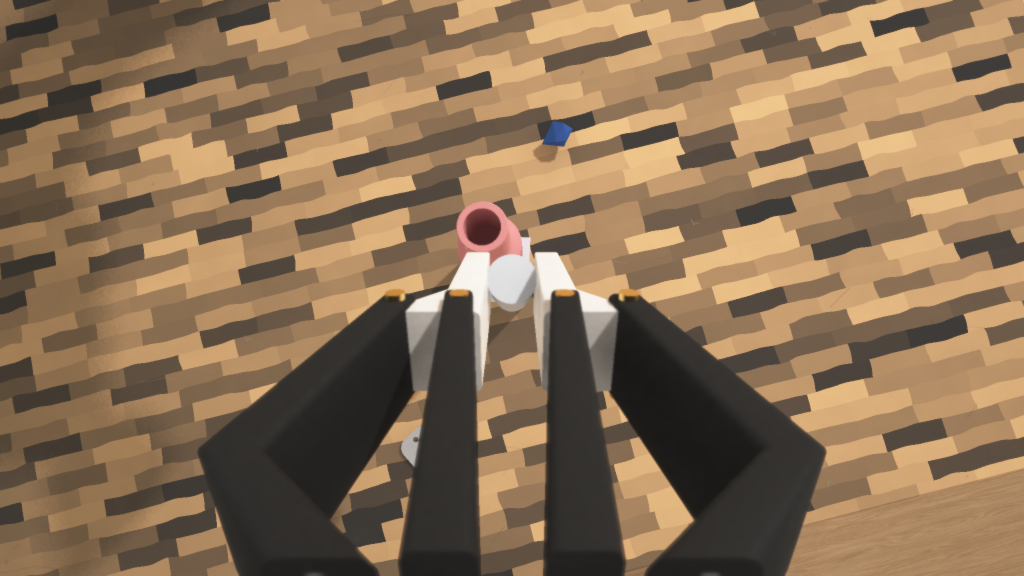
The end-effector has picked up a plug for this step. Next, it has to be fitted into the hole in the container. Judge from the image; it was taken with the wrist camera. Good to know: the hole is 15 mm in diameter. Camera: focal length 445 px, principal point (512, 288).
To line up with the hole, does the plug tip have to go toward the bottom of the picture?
no
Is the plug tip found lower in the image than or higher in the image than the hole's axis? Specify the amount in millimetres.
28 mm lower
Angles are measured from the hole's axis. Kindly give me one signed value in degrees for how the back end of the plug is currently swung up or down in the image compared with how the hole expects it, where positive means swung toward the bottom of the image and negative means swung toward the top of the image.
-5°
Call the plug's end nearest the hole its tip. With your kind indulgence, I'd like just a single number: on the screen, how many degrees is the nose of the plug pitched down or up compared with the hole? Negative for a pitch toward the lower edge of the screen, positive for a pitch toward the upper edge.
-5°
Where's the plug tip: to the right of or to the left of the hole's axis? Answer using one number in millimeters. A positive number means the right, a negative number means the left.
+12
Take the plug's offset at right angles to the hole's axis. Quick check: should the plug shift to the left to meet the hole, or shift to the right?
It should shift to the left.
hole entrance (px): (482, 226)
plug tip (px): (512, 294)
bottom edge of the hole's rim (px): (482, 245)
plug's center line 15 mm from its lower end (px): (512, 287)
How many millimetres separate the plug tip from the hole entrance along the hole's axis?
Hard to tell from nearly end-on: roughly 3 to 22 mm. A side view would help.
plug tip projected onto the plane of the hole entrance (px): (512, 296)
